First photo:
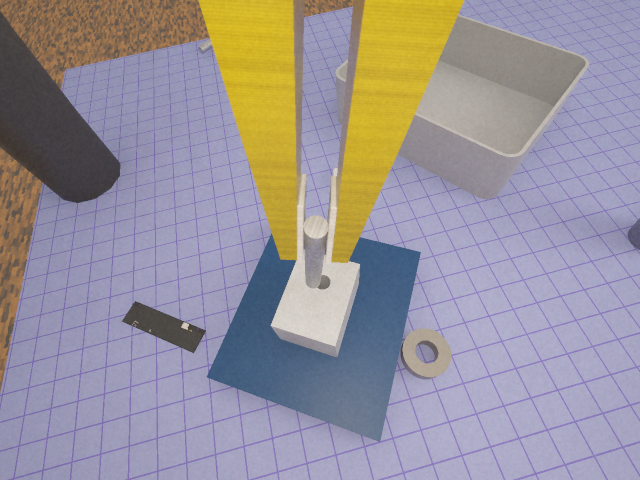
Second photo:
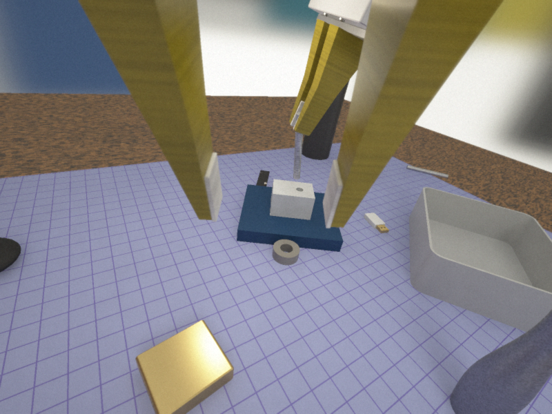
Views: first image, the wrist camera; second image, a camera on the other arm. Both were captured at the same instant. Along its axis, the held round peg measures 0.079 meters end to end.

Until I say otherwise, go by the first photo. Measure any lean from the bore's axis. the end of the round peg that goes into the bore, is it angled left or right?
left

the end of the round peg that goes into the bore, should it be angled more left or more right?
right

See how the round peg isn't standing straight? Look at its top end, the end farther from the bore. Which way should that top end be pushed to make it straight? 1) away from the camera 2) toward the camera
1

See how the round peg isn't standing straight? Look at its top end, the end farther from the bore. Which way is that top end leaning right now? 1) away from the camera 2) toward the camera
2

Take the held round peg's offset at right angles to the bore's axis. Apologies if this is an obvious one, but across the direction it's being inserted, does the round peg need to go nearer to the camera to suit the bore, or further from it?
further

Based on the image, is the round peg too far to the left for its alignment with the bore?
Yes

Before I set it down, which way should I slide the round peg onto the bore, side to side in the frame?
Right
